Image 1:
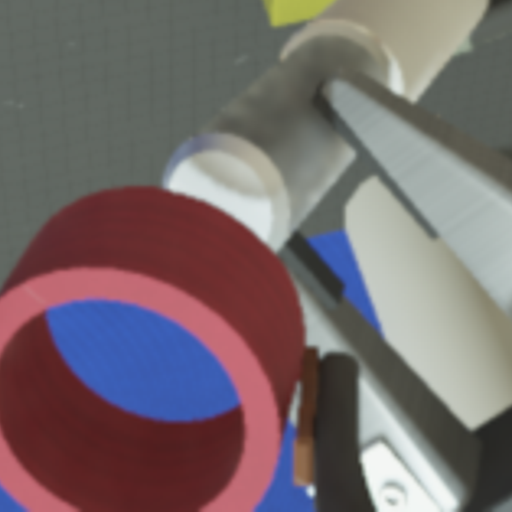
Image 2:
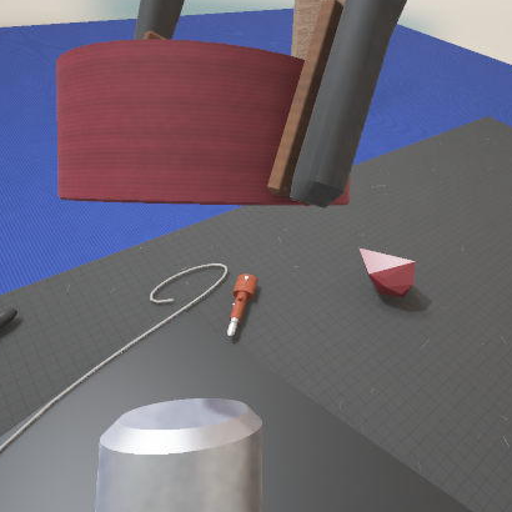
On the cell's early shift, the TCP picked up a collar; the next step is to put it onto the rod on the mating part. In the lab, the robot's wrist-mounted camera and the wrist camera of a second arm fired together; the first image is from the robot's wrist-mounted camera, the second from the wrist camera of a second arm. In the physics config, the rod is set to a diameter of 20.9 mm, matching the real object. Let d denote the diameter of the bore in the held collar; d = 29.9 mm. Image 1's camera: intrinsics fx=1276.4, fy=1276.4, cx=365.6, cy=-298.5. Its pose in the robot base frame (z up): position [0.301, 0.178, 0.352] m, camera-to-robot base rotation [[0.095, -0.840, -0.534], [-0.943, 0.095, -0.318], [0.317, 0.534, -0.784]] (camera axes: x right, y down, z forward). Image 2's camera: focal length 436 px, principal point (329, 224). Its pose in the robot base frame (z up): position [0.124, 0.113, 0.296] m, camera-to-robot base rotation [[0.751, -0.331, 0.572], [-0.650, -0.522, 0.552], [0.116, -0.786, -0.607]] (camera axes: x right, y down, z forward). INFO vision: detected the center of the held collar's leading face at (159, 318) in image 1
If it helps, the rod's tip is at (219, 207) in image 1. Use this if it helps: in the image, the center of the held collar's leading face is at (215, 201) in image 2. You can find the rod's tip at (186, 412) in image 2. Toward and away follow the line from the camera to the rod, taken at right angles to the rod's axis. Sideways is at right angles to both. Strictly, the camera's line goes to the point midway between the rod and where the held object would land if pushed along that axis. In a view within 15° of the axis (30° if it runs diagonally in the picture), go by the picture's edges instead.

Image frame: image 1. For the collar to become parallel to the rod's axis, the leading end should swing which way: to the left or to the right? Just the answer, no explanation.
right
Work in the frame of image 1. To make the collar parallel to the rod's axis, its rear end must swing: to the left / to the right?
left
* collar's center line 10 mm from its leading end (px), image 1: (133, 377)
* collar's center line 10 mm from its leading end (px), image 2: (216, 129)
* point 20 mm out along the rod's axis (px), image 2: (190, 266)
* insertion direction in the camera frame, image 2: [0.02, 0.99, -0.17]
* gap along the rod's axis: 29 mm
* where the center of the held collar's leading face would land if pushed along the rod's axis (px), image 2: (210, 419)
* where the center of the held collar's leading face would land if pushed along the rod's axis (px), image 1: (255, 214)
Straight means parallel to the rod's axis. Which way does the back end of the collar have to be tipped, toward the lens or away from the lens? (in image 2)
Away from the lens
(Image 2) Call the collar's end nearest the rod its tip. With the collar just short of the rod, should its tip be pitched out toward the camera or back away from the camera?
Out toward the camera
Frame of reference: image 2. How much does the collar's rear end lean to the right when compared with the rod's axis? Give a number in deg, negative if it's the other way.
-1
